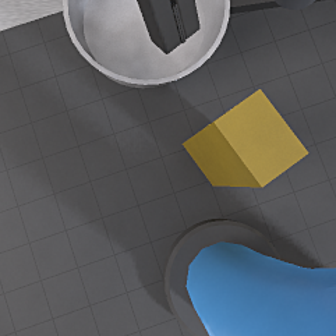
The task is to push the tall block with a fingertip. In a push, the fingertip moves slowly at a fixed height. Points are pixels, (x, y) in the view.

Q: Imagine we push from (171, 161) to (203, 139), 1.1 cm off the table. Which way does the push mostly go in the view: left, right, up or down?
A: right

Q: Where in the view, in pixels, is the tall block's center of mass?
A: (231, 147)

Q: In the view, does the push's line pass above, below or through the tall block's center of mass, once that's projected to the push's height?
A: Above it

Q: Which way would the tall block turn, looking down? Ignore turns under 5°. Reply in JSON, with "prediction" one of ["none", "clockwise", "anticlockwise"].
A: {"prediction": "clockwise"}
